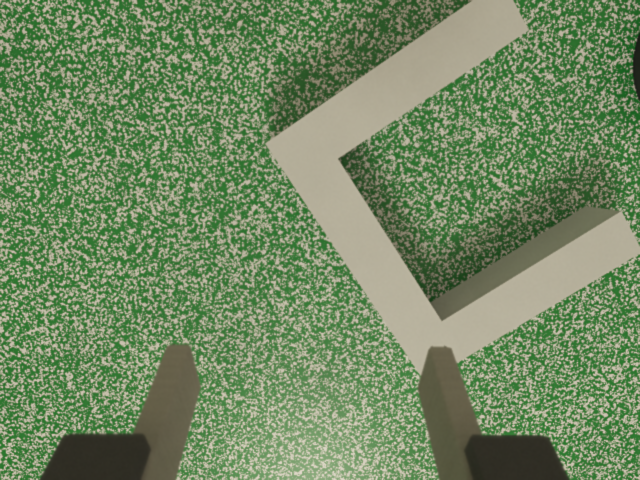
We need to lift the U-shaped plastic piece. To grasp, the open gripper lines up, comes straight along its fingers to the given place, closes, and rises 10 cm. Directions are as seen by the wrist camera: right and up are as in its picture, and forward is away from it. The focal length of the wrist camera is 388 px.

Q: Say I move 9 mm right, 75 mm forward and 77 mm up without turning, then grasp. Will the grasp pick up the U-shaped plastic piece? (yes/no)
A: no

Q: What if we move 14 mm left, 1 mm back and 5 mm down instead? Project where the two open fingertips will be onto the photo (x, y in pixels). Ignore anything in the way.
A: (149, 379) and (375, 380)

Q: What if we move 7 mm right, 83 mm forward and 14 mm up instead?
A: (263, 282) and (392, 284)

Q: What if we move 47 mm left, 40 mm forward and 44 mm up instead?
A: (110, 218) and (277, 220)

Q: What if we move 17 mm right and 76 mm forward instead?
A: (282, 313) and (415, 314)

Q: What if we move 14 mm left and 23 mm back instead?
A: (104, 395) and (388, 397)

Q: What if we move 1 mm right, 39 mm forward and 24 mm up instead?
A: (231, 270) and (397, 272)
